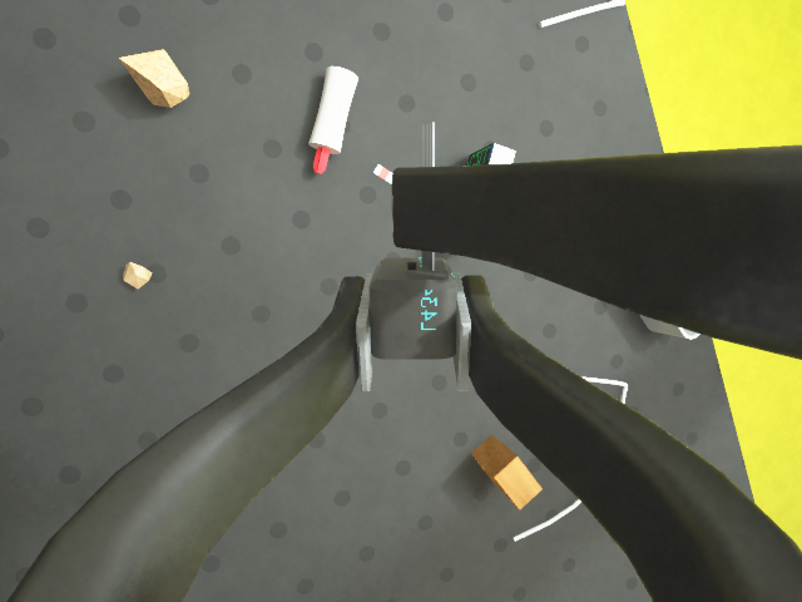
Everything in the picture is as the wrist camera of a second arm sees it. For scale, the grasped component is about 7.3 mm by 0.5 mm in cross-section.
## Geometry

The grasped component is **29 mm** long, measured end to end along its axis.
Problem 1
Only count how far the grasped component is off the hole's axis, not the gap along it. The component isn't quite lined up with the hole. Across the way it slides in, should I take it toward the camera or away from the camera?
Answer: away

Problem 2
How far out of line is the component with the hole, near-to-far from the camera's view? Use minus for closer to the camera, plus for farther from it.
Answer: -2.4 mm

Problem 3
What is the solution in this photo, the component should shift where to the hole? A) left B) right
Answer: A

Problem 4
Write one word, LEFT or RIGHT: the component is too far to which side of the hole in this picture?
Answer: RIGHT
